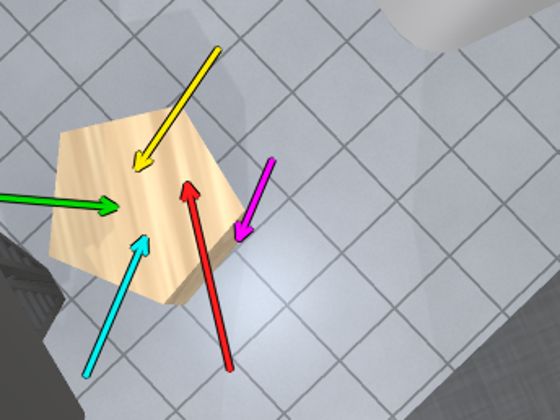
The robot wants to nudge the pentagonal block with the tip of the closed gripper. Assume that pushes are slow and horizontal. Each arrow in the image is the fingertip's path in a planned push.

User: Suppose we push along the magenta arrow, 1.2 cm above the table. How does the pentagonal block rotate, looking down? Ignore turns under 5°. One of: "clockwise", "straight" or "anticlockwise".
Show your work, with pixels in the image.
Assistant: The push goes from (272, 160) to (238, 238).
In the image, it goes mostly down.
The center of mass is at (154, 213). Projected to the push's height, it's at (158, 216).
The push's line passes right of the center of mass.
Pushing down, right of the center of mass, turns it clockwise.
Answer: clockwise
